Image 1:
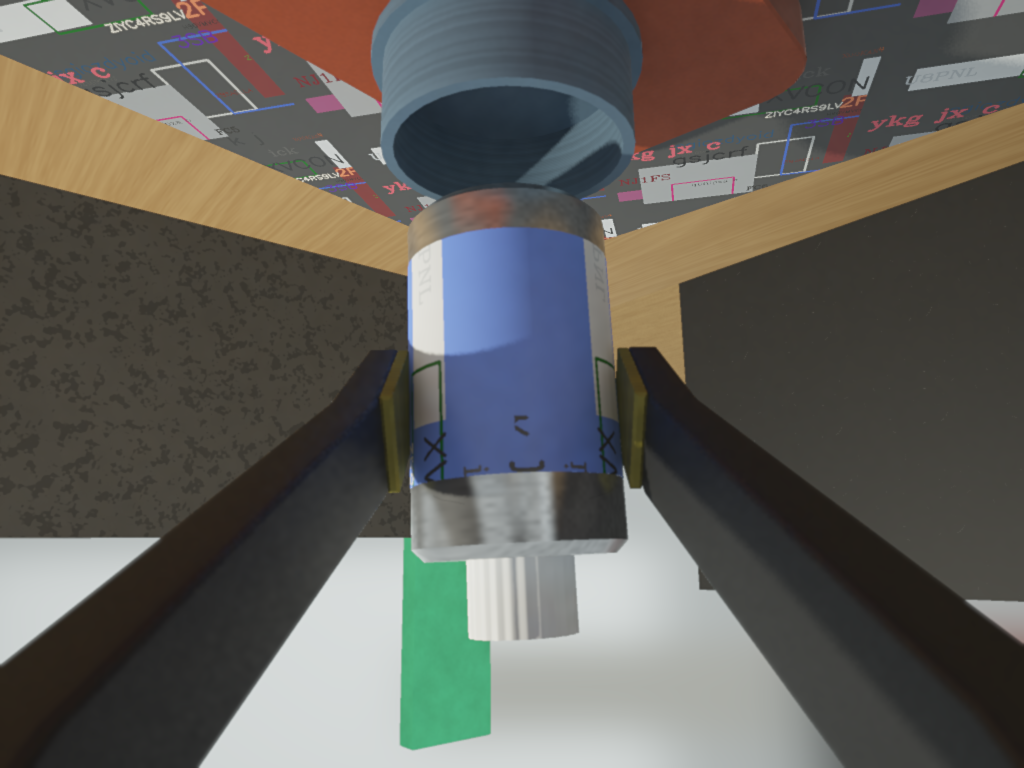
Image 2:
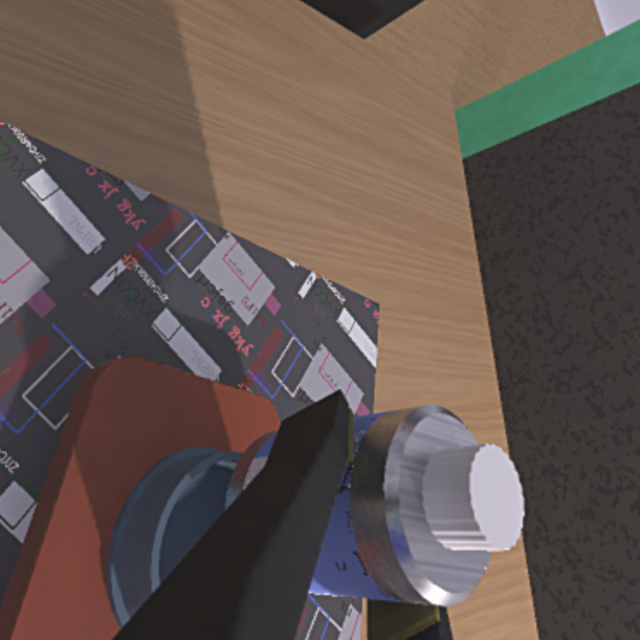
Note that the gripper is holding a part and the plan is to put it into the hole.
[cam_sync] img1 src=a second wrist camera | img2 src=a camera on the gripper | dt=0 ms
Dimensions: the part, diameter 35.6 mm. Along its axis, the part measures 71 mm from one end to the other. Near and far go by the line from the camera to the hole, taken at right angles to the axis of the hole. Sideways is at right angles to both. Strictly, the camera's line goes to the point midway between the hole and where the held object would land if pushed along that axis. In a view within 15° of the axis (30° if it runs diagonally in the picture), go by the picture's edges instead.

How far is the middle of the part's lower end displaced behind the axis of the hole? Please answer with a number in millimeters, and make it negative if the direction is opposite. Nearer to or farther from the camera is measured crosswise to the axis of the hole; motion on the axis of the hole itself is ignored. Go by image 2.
10.4
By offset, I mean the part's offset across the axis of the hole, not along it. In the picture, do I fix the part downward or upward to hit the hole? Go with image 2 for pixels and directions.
Fix it downward in the picture.
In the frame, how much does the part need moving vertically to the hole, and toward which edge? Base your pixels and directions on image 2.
9.0 mm, toward the bottom edge
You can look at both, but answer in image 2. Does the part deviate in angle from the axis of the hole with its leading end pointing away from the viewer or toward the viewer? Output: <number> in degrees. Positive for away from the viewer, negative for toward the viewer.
2
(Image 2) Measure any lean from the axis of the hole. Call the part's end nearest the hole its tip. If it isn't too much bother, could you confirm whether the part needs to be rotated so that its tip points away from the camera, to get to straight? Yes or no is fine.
No
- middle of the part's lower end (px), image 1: (505, 225)
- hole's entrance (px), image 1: (508, 155)
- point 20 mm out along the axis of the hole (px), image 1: (509, 267)
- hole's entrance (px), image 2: (227, 545)
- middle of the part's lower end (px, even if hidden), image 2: (277, 504)
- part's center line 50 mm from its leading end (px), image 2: (416, 498)
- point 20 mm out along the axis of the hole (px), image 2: (276, 548)
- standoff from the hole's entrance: 6.3 mm
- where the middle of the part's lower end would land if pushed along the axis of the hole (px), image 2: (263, 504)
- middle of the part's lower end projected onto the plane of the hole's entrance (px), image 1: (504, 194)
